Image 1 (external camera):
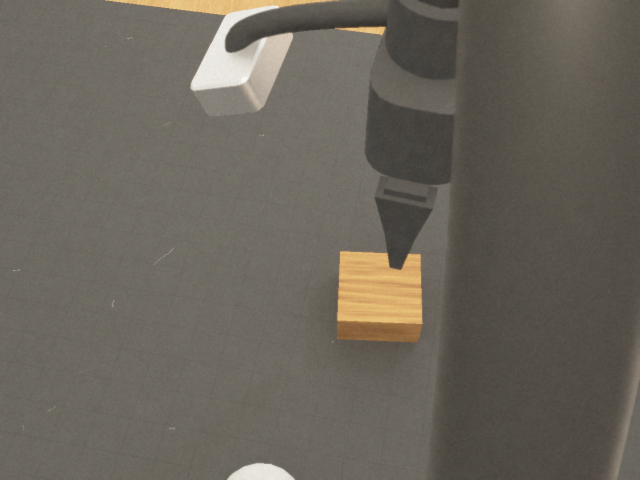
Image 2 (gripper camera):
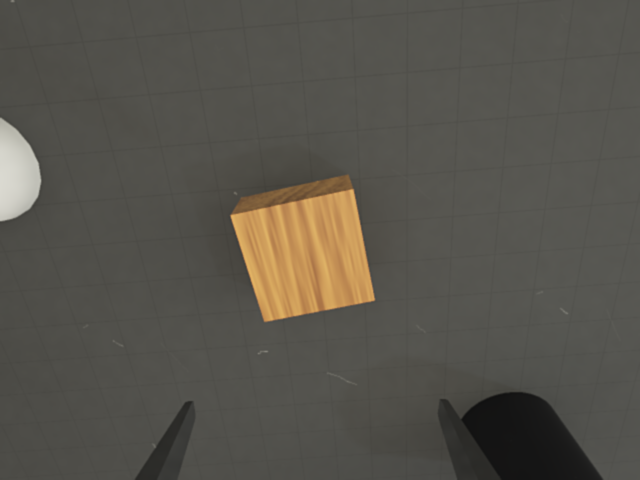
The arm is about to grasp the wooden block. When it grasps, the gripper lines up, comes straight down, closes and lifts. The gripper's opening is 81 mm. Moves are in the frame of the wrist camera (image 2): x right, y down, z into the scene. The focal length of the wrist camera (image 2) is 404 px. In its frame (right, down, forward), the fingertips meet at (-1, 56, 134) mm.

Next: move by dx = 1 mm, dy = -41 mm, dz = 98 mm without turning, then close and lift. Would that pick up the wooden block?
Yes
